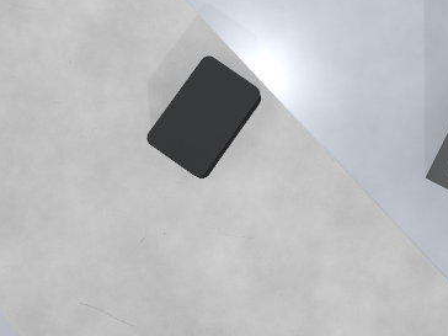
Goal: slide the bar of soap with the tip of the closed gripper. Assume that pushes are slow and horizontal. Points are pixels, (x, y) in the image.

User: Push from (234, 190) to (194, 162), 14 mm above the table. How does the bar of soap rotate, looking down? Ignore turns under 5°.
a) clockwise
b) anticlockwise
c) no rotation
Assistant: a
